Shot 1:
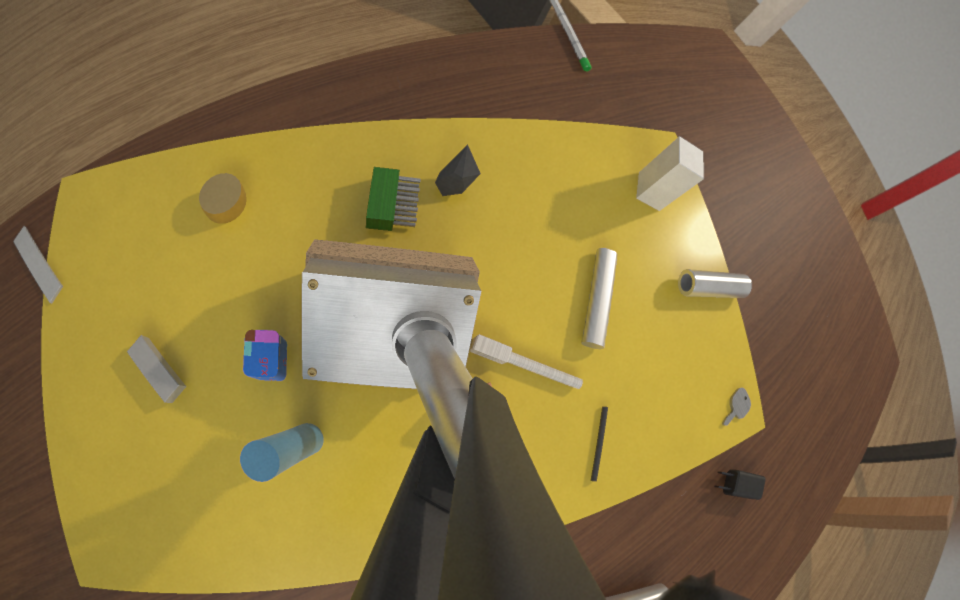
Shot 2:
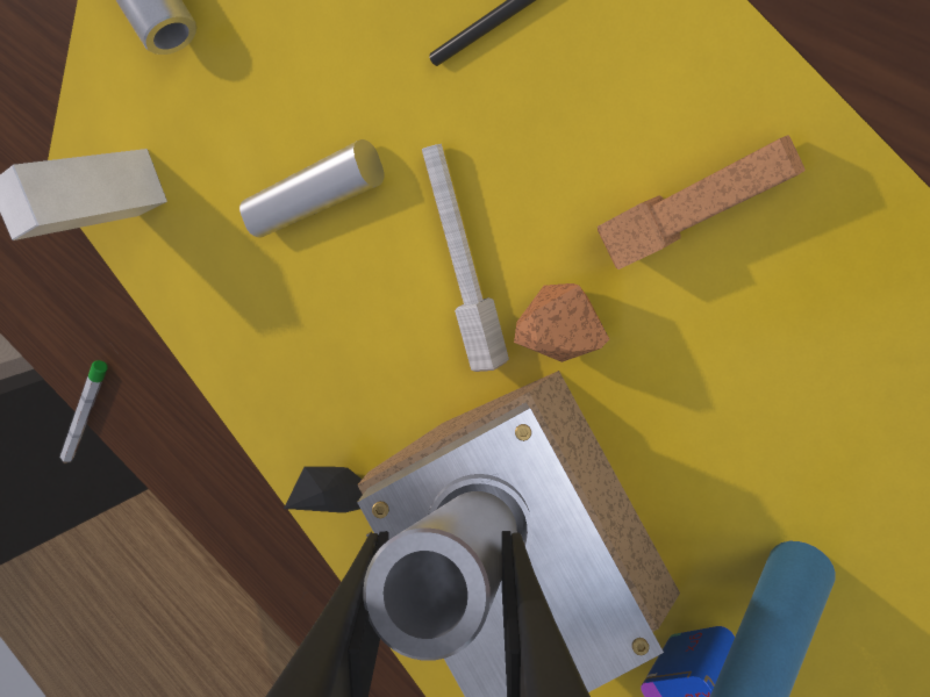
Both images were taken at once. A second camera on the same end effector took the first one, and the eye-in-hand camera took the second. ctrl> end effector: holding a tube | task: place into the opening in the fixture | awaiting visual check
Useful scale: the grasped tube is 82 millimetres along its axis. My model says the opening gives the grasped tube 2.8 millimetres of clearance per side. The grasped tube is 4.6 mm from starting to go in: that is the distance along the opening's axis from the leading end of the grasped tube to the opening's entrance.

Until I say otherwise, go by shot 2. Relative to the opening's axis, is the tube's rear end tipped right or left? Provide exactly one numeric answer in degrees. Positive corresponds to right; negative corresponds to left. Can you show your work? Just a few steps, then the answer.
Tip at (477, 531)
50 mm back along its center line: (451, 562)
If it were straight, that would be at (476, 592)
The difference has a component of 24.8 px left
At about 4.39 px/mm, that's 24.8 / 4.39 = 5.6 mm
Its rear end leans asin(5.6 / 50) = 6° that way, so its tip points right
=> -6

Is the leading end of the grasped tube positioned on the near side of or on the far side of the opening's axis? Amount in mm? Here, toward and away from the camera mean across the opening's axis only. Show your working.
Shot 2: tip at (477, 531), opening at (479, 531)
Shot 1: tip at (427, 351), opening at (424, 345)
Let g be the gap along the axis, d the offset away from shot 2's camera, and s the offset to the right in shot 2
s ≈ -0.6 mm
In shot 2 it looks 0.0 mm out along the axis: 0.27 g + 0.96 d = 0.0
In shot 1 it looks 2.8 mm out along the axis: 0.52 g - 0.59 d + 0.62 s = 2.8
Solving: g = 4.6 mm, d = -1.3 mm
=> 1.3 mm to the near side

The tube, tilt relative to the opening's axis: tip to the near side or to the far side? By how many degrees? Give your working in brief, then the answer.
Tip at (477, 531)
50 mm back along its center line: (451, 562)
If it were straight, that would be at (476, 592)
The difference has a component of 28.5 px to the near side
At about 4.35 px/mm, that's 28.5 / 4.35 = 6.6 mm
Its rear end leans asin(6.6 / 50) = 8° that way, so its tip points to the far side
=> 8 degrees to the far side
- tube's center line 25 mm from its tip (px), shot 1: (441, 379)
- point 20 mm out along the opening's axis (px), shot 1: (427, 368)
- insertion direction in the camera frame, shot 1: [-0.18, -0.42, 0.89]
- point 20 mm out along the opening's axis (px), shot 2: (479, 551)
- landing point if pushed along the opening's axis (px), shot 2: (477, 527)
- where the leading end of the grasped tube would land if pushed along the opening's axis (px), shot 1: (427, 346)

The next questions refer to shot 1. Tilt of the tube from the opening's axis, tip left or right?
left

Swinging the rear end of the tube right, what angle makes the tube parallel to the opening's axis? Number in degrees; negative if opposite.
-10
